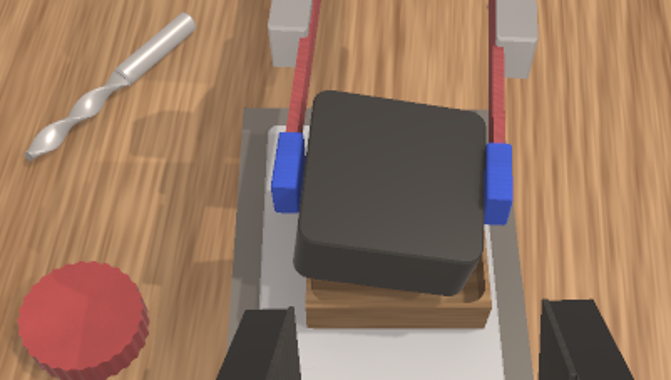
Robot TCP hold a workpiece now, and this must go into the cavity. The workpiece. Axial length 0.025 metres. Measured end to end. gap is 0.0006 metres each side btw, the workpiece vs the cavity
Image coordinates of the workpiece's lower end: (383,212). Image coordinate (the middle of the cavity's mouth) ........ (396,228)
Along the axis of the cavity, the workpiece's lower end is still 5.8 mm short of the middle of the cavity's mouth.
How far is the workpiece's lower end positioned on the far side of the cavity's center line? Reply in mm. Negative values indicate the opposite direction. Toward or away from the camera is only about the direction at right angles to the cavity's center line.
1.9

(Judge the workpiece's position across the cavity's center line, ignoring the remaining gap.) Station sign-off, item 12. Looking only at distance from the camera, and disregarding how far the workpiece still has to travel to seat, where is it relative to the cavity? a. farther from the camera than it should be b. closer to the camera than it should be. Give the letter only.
a

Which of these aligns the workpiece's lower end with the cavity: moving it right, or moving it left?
right

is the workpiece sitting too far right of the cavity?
no

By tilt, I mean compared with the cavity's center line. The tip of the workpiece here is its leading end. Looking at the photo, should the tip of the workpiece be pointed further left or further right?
It should be pointed further right.

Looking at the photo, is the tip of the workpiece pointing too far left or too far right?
It's pointing too far left.

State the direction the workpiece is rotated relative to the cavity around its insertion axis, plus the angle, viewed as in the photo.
clockwise, 4.9°

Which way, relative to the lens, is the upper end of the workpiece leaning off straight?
Toward the lens

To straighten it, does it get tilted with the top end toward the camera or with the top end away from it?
Top away

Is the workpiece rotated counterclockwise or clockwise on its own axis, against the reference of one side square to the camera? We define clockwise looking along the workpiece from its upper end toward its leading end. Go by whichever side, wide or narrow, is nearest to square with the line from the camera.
counterclockwise

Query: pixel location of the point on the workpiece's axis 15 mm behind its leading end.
(391,189)

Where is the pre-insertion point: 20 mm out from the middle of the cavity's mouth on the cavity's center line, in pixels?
(400,194)

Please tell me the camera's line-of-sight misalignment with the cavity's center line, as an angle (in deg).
33.6

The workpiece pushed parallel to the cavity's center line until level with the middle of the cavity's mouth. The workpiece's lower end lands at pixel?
(382,222)
